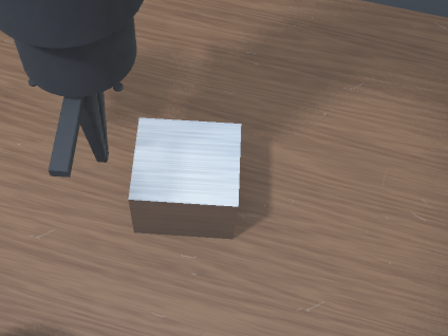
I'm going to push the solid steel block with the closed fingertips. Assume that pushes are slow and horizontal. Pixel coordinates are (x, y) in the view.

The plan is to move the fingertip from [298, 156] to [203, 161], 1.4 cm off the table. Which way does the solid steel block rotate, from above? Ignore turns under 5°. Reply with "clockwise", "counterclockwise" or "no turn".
counterclockwise
